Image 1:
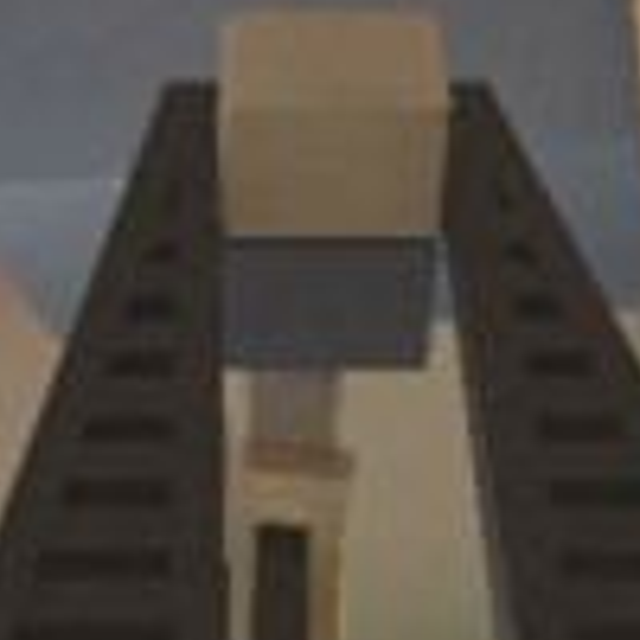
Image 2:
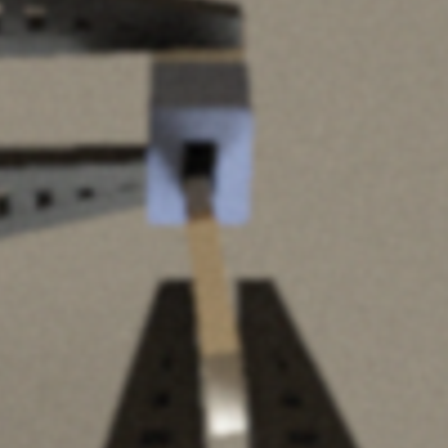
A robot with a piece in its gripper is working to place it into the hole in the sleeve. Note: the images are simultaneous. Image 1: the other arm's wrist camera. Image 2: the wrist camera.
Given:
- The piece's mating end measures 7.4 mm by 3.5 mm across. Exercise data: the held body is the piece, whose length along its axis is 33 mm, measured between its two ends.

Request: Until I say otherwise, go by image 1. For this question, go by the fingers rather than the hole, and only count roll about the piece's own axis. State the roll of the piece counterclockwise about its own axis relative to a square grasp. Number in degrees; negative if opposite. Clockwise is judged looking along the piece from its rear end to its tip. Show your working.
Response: Across its tip, its midline runs from (249, 361) to (342, 370)
Square in the fingers, that would run from (248, 366) to (342, 366)
So it's rolled about 8° counterclockwise
So: 8

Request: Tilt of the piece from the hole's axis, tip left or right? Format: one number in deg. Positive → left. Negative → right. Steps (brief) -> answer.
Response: Tip at (295, 366)
10 mm back along its center line: (291, 453)
If it were straight, that would be at (292, 459)
The difference has a component of 0.6 px left
At about 12.18 px/mm, that's 0.6 / 12.18 = 0.0 mm
Its rear end leans asin(0.0 / 10) = 0° that way
So: 0

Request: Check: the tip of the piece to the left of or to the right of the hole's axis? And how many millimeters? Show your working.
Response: Tip at (295, 366), hole at (321, 319)
Gap along the axis ≈ 4.7 mm
Pushed straight in, it lands at (297, 320)
Its miss has a component of 24.1 px left
Scale that way ≈ 12.78 px/mm
Offset = 24.1 / 12.78 = 1.9 mm
So: left, 1.9 mm

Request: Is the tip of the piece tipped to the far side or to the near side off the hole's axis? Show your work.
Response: Tip at (295, 366)
10 mm back along its center line: (291, 453)
If it were straight, that would be at (292, 459)
The difference has a component of 5.7 px to the far side
At about 8.32 px/mm, that's 5.7 / 8.32 = 0.7 mm
Its rear end leans asin(0.7 / 10) = 4° that way, so its tip points to the near side
So: near side
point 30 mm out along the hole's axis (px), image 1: (309, 591)
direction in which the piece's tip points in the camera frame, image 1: [0.00, -0.79, -0.62]
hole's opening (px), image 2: (199, 168)
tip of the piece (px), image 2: (198, 204)
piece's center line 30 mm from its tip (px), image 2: (223, 370)
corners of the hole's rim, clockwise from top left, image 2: (183, 140), (216, 141), (214, 196), (182, 195)
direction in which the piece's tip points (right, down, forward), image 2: [-0.05, -0.60, 0.80]
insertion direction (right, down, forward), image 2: [0.02, -0.60, 0.80]
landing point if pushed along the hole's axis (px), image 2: (198, 182)

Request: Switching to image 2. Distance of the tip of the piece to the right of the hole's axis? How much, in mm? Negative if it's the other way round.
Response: -0.2
